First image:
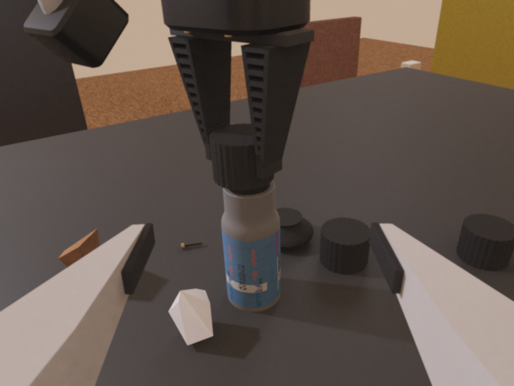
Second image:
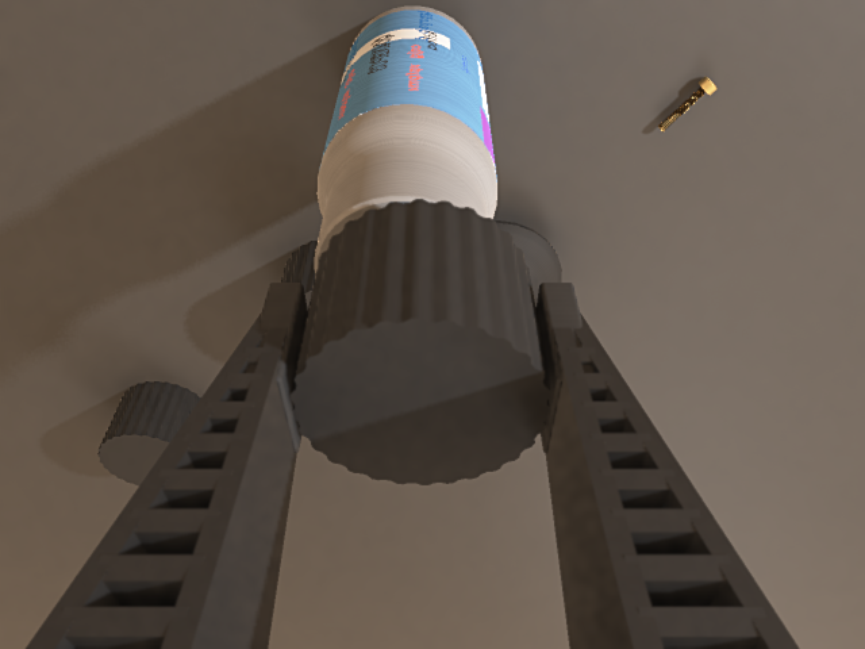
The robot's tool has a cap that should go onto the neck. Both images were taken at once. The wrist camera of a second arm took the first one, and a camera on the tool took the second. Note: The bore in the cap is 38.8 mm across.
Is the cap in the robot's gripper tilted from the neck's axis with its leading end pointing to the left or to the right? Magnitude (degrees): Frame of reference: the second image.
0°
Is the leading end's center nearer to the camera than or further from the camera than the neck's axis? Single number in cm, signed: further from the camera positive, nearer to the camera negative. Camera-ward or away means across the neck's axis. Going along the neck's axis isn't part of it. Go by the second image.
-0.05
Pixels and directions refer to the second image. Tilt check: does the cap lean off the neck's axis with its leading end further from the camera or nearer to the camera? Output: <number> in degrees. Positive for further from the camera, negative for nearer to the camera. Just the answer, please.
0
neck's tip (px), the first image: (248, 184)
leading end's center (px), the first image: (243, 176)
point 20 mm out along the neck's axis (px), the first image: (247, 158)
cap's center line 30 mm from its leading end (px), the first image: (241, 136)
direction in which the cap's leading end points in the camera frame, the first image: [0.03, 0.88, 0.48]
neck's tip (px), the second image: (403, 274)
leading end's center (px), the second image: (423, 290)
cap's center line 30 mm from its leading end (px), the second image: (421, 405)
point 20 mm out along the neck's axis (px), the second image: (399, 341)
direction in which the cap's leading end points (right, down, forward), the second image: [0.00, -0.69, 0.73]
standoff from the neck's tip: 0.55 cm
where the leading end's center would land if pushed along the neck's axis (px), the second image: (423, 273)
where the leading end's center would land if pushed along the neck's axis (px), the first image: (244, 183)
